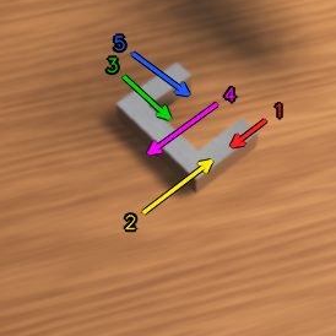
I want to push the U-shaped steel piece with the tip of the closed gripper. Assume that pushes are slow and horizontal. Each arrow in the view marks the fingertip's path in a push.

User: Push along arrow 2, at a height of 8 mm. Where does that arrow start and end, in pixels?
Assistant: From [144, 212] to [210, 161]

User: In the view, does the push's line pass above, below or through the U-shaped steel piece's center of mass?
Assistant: Below it

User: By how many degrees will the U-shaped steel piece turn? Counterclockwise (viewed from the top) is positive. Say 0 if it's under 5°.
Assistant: 37
